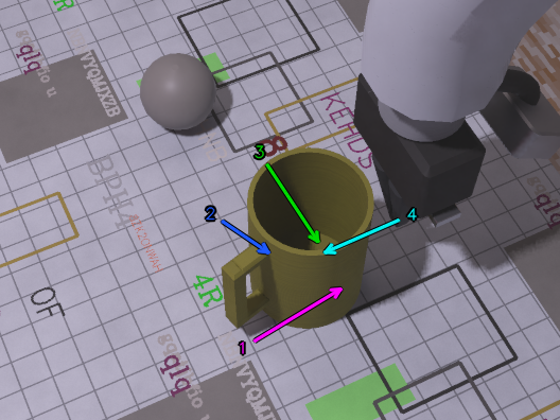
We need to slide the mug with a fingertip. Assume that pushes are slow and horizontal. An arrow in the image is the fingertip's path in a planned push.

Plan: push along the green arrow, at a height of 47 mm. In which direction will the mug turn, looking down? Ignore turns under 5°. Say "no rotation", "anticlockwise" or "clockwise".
clockwise
